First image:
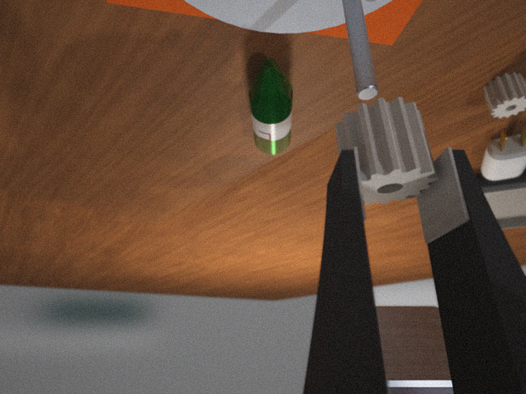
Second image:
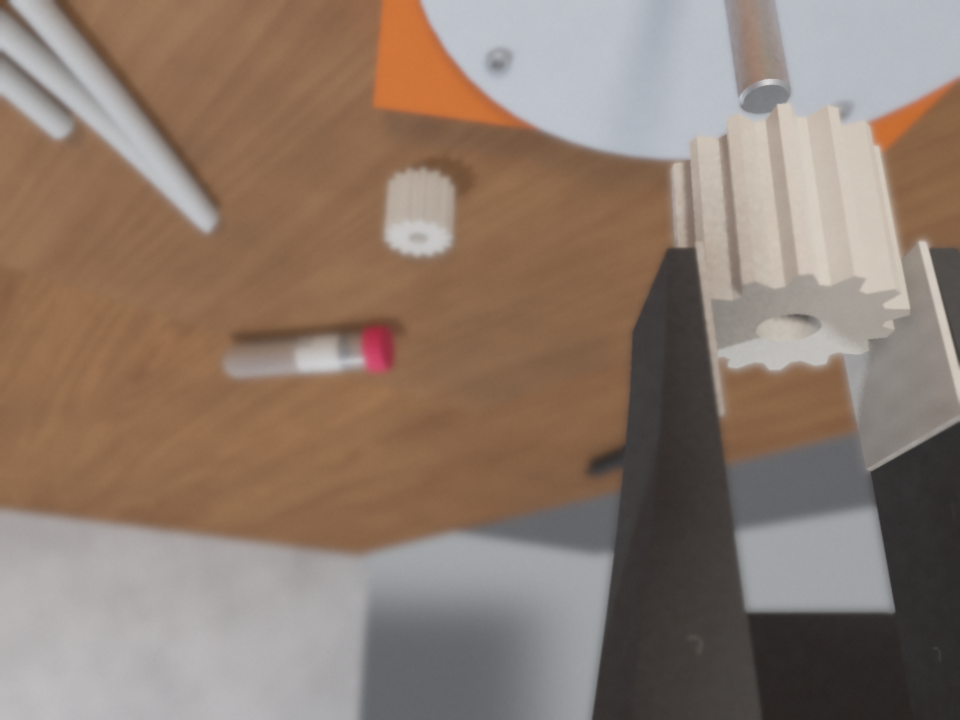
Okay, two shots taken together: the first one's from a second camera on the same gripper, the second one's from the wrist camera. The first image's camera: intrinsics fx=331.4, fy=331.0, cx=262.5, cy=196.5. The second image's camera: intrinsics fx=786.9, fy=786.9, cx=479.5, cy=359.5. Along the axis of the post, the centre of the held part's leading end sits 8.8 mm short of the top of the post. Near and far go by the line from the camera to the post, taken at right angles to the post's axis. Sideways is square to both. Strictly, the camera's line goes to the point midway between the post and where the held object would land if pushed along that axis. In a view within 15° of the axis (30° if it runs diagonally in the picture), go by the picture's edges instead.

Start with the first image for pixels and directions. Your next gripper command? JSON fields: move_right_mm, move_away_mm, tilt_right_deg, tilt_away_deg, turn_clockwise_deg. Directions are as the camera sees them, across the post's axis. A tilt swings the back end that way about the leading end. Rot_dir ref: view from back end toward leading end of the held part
{"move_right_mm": -0.6, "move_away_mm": -0.1, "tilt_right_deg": -2, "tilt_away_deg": -1, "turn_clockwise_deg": 0}
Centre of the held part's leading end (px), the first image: [375, 123]
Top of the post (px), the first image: [367, 94]
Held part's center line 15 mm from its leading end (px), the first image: [387, 180]
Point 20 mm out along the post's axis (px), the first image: [380, 164]
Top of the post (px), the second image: [765, 99]
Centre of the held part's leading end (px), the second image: [770, 171]
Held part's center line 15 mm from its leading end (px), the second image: [786, 307]
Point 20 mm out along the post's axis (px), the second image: [792, 270]
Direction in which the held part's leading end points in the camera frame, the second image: [0.05, -0.91, 0.40]
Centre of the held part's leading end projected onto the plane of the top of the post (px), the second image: [759, 100]
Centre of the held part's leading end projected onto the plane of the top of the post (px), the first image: [370, 93]
